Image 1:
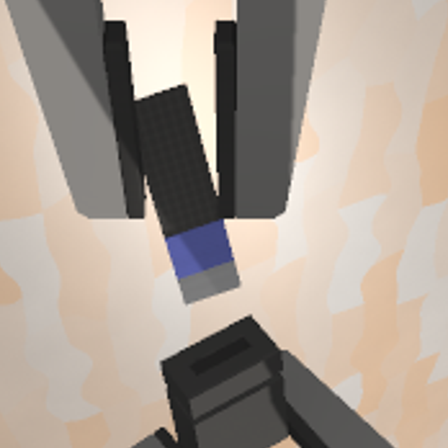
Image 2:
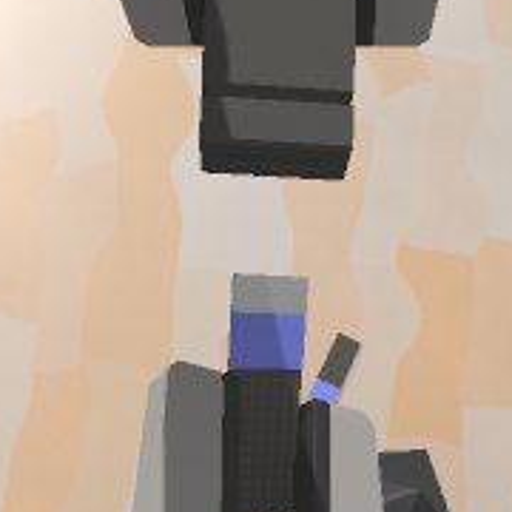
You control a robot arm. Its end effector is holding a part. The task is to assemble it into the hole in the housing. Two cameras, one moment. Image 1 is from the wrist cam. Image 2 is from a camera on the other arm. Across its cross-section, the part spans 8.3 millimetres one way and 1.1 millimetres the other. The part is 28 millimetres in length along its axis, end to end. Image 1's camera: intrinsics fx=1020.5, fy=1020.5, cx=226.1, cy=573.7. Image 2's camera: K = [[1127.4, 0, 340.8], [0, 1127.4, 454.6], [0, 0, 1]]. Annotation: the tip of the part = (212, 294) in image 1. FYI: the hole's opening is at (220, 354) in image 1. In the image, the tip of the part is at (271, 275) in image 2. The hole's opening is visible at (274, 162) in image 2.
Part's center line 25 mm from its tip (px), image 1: (160, 115)
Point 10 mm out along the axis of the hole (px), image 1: (213, 307)
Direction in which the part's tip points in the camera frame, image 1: [0.25, 0.71, 0.65]
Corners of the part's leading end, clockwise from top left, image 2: (232, 273), (305, 277), (308, 278), (235, 273)
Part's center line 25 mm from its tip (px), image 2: (257, 500)
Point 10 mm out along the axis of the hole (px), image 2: (271, 249)
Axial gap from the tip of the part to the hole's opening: 13.1 mm
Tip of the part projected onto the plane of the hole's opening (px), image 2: (274, 160)
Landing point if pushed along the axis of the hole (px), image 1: (222, 356)

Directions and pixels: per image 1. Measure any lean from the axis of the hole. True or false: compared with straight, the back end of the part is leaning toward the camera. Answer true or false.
false

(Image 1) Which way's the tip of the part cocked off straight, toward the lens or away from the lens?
Toward

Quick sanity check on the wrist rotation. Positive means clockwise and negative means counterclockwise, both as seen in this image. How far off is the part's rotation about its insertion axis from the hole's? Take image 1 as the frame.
17°

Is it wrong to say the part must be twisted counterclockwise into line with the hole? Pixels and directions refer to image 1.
No

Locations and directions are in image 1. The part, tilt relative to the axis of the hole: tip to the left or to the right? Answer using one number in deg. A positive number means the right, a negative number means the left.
+7

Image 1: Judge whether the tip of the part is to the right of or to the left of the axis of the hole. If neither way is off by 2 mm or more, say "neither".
neither

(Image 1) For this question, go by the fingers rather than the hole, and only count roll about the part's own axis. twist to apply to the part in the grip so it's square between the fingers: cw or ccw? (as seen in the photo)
cw

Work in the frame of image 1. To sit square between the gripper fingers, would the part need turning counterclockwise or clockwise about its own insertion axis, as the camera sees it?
Clockwise

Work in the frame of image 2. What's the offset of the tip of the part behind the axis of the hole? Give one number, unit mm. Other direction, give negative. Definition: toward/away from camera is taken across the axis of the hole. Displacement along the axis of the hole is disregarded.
-0.5
